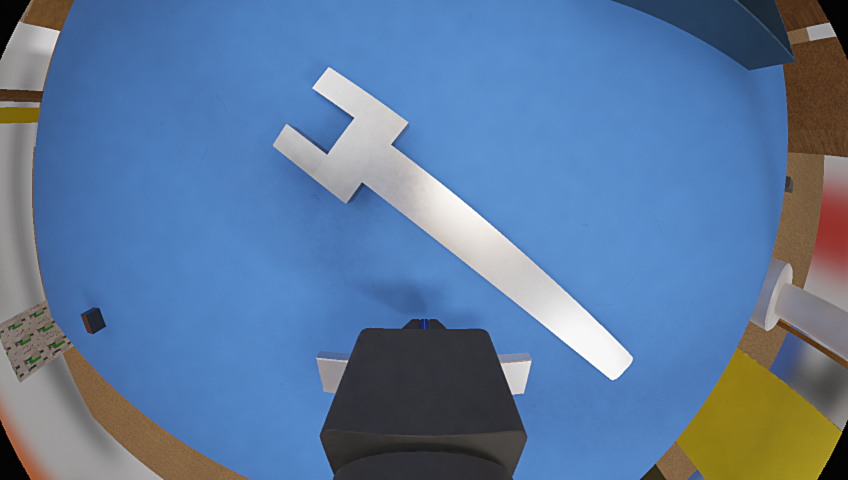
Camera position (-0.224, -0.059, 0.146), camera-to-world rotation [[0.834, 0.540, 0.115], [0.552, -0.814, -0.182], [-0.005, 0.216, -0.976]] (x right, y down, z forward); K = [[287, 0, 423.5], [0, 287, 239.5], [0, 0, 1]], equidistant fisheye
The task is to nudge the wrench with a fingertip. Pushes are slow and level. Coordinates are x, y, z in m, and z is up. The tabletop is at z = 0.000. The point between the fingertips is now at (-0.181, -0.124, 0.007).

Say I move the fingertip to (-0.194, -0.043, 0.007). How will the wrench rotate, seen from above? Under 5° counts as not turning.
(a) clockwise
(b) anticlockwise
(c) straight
a

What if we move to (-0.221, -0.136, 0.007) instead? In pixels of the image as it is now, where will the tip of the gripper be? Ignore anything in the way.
(351, 302)
